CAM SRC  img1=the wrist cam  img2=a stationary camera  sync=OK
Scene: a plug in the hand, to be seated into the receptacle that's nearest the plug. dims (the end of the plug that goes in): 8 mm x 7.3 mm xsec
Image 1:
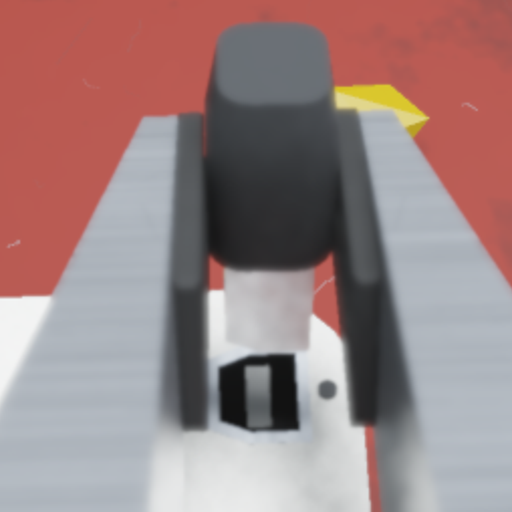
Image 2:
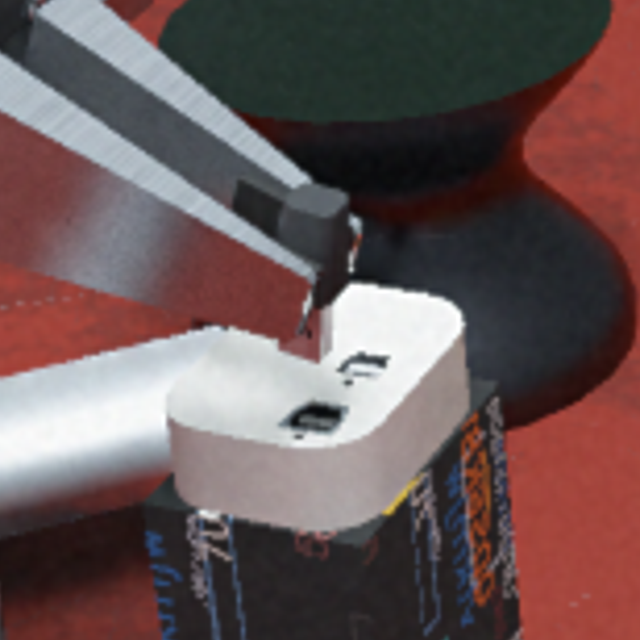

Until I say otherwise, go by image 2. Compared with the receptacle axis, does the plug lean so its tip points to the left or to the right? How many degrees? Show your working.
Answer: Tip at (308, 347)
20 mm back along its center line: (313, 248)
If it were straight, that would be at (295, 242)
The difference has a component of 17.1 px to the right
At about 6.05 px/mm, that's 17.1 / 6.05 = 2.8 mm
Its rear end leans asin(2.8 / 20) = 8° that way, so its tip points to the left
=> Left, 8°
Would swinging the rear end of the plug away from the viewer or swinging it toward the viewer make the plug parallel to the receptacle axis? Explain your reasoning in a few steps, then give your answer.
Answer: If it were straight, the plug would be seen about 61° from end-on
It's seen about 54° from end-on
Its rear end leans 61 - 54 = 7° toward the viewer, so its tip points away from the viewer
=> Away
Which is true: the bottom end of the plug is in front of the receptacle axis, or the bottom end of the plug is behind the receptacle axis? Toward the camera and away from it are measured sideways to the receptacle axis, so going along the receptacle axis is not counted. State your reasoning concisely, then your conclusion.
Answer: Image 2: tip at (308, 347), receptacle at (317, 417)
Image 1: tip at (265, 317), receptacle at (258, 392)
Let g be the gap along the axis, d the offset away from image 2's camera, and s the offset to the right in image 2
s ≈ -0.1 mm
In image 2 it looks 11.8 mm out along the axis: 0.86 g + 0.51 d = 11.8
In image 1 it looks 0.8 mm across the axis (right is positive): -0.85 d - 0.52 s = 0.8
Solving: g = 14.2 mm, d = -0.9 mm
=> In front
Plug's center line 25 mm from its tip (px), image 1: (271, 108)
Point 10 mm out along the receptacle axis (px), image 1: (257, 343)
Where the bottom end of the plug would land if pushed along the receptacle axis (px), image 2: (316, 420)
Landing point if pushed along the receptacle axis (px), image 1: (266, 389)
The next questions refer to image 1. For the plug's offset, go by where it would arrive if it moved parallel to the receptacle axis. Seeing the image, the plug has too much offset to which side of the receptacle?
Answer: The right
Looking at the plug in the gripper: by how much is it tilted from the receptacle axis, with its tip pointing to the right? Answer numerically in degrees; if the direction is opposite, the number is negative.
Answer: -2
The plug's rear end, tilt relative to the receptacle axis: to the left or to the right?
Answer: Right
